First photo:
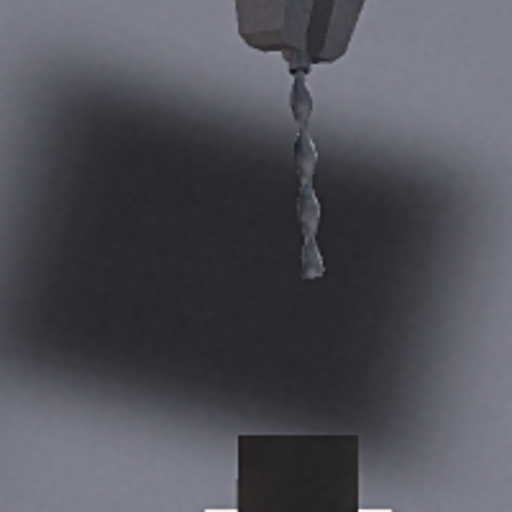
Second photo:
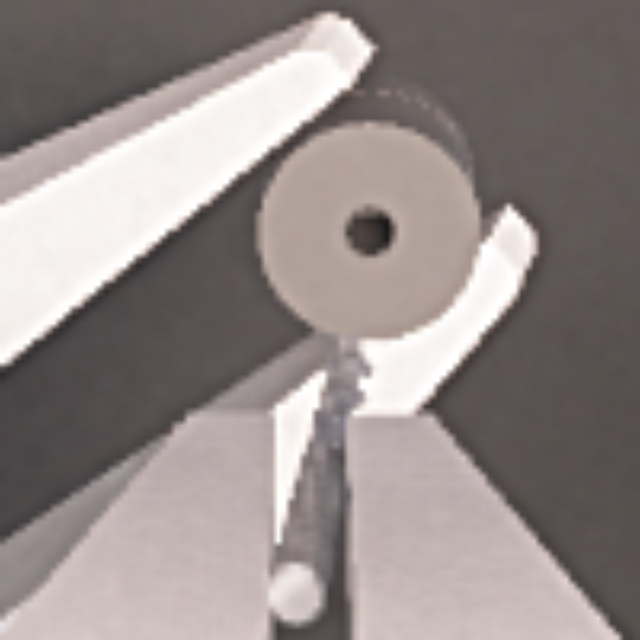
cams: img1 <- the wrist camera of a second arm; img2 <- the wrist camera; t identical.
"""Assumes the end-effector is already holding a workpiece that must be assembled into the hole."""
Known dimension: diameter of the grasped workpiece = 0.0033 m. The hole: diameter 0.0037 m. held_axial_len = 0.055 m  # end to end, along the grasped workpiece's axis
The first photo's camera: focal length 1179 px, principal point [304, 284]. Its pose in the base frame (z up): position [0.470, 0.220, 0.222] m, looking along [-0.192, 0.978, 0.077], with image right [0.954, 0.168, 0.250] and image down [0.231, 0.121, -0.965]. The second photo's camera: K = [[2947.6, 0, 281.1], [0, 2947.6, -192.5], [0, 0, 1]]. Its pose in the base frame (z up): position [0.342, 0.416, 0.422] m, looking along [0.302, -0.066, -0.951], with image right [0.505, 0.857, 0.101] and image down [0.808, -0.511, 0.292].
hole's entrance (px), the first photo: [297, 435]
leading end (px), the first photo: [312, 278]
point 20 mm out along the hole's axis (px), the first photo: [297, 298]
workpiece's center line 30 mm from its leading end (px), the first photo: [300, 75]
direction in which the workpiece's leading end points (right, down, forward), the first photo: [0.06, 0.99, -0.11]
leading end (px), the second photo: [354, 356]
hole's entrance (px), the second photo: [370, 233]
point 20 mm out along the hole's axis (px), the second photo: [369, 294]
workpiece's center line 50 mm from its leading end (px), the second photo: [301, 567]
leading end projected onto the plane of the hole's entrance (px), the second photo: [356, 281]
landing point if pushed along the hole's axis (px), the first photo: [313, 435]
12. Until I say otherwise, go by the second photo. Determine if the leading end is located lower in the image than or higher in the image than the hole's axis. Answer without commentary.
lower
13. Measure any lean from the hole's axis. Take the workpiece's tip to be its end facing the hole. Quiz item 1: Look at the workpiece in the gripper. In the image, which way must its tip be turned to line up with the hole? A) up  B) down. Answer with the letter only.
A
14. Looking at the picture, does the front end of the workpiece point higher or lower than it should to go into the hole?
lower
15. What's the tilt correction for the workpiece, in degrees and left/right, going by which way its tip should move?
3° left
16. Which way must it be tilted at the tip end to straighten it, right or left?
left
